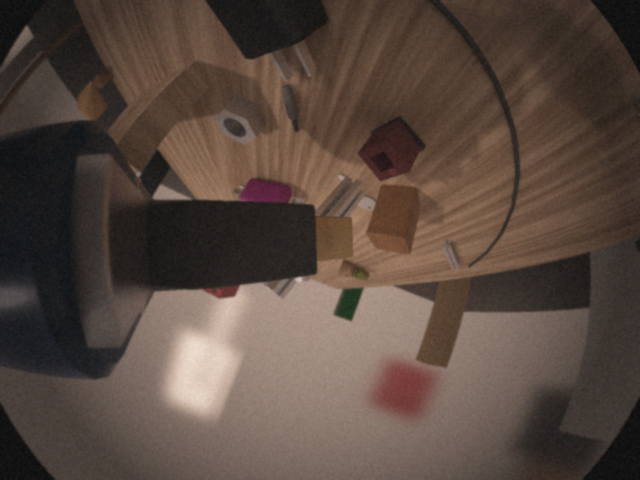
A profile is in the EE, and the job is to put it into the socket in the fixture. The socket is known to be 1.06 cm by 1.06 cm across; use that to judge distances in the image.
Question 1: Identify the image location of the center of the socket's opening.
(382, 162)
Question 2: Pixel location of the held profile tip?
(355, 186)
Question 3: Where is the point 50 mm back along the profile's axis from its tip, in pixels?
(294, 259)
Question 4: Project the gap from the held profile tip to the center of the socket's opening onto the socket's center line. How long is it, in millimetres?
16.4 mm
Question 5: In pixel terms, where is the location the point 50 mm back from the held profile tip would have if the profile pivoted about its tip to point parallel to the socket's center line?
(301, 263)
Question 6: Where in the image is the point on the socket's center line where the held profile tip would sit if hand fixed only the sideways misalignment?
(370, 181)
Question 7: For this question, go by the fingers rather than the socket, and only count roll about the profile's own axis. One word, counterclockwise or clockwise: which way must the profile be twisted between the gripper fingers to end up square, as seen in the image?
counterclockwise
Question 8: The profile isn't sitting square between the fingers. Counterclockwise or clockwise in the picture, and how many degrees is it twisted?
Clockwise, 31°
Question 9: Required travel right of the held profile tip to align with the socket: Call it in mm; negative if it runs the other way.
4.9
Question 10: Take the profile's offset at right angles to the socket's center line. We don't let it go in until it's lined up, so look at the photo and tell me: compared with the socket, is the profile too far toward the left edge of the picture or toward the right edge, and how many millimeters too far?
Toward the left edge, 4.9 mm
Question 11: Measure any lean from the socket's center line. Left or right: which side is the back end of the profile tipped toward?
Left
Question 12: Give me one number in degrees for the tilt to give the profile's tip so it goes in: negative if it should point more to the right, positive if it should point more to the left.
+4°
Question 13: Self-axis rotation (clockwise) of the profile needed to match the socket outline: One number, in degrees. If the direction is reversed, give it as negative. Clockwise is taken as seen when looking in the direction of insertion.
-34
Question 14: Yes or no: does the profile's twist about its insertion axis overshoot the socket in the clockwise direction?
Yes
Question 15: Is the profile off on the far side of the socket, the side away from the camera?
Yes
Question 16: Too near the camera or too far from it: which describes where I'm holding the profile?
Too far from it.
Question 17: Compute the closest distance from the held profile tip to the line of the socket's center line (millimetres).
10.9 mm
